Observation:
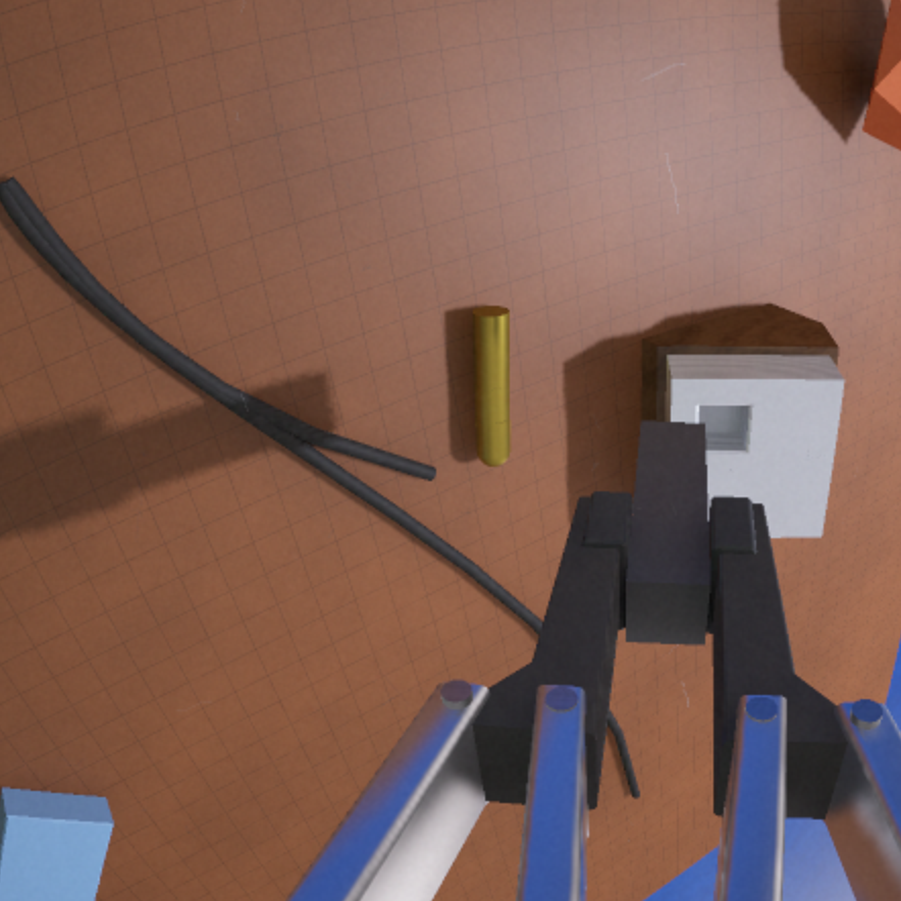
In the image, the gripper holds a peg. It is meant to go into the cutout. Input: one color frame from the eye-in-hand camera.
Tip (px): (672, 449)
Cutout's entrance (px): (723, 429)
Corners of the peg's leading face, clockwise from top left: (640, 420), (705, 423), (701, 477), (640, 474)
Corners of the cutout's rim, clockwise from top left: (699, 407), (750, 406), (746, 451), (696, 452)
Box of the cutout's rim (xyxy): [696, 406, 750, 452]
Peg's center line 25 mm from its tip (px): (670, 510)
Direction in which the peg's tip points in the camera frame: [0.09, -0.58, 0.81]
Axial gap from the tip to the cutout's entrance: 50.8 mm
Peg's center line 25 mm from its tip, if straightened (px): (681, 507)
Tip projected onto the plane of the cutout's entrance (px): (657, 364)

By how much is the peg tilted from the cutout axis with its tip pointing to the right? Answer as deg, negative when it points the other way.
+6

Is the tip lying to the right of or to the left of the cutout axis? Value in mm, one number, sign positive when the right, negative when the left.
-14.5

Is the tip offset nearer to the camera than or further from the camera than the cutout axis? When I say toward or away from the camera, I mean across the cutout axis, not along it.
Nearer

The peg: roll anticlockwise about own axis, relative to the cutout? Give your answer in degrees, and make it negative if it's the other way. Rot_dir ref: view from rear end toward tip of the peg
0

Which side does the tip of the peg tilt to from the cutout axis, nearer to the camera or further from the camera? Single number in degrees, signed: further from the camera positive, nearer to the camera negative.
-1
